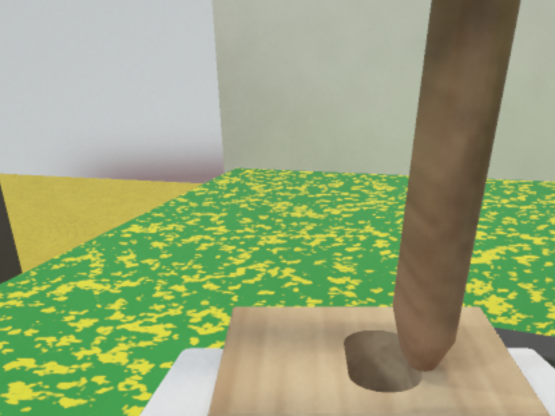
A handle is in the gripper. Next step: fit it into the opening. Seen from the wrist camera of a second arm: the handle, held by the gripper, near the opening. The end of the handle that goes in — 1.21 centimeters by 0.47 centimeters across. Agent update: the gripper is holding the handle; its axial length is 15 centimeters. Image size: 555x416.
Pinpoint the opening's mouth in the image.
(380,358)
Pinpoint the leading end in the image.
(417,355)
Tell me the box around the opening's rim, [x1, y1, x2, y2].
[343, 330, 421, 392]
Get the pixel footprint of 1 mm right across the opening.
9.3
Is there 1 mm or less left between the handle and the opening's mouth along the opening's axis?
yes
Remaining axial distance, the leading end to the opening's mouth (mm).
0 mm
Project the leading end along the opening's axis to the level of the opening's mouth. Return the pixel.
(416,357)
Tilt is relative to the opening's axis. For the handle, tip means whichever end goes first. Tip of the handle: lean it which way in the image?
Right
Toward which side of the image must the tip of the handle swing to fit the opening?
Right
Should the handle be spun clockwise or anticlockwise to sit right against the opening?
clockwise
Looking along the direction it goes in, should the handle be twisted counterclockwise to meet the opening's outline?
No.
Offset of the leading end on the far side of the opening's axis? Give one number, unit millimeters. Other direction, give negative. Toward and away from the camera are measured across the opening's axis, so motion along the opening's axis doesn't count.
1
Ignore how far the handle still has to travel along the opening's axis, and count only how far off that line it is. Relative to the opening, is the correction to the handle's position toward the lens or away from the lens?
Toward the lens
